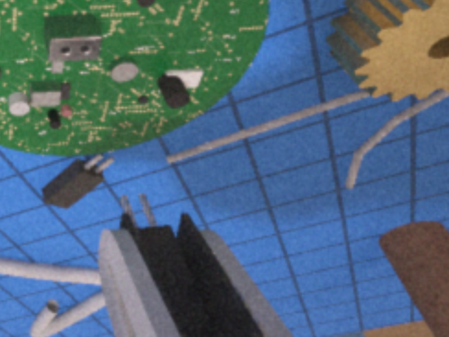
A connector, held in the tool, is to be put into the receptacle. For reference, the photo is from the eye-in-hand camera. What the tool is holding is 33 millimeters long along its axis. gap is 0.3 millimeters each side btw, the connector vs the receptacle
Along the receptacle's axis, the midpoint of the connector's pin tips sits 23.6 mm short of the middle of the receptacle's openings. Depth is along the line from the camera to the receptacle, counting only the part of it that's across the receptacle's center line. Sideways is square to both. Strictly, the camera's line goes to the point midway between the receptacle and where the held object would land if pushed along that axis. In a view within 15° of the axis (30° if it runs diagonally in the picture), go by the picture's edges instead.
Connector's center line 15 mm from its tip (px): [154, 256]
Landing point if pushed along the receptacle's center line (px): [108, 123]
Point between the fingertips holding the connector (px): [148, 243]
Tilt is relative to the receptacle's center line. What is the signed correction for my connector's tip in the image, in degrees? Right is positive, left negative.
2°
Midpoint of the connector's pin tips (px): [132, 195]
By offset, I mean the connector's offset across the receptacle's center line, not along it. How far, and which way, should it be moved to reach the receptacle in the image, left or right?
2.5 mm left
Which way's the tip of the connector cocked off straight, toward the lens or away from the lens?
Toward
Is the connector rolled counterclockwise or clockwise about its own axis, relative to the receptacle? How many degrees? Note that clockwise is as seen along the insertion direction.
3° clockwise
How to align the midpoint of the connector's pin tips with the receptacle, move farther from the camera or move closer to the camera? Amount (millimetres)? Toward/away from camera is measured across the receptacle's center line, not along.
34.3 mm closer
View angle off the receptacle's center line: 46°
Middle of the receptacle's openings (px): [75, 50]
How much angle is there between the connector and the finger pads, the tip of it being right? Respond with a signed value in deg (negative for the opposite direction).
-6
